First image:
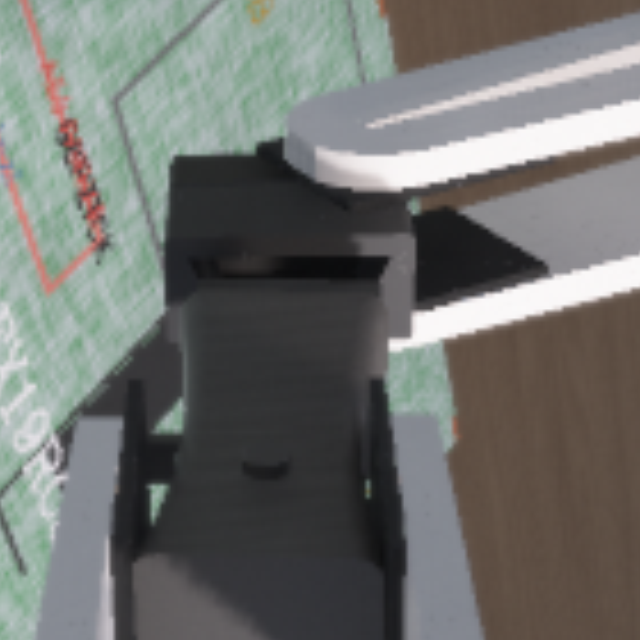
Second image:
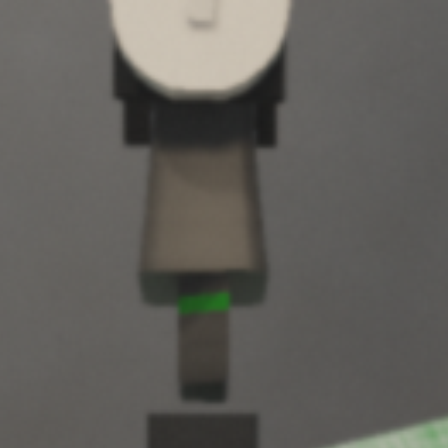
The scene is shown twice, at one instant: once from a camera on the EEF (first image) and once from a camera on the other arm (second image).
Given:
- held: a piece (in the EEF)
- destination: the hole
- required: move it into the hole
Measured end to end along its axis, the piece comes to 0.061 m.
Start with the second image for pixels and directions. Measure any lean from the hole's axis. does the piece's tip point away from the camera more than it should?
no
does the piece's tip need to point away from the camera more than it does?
yes
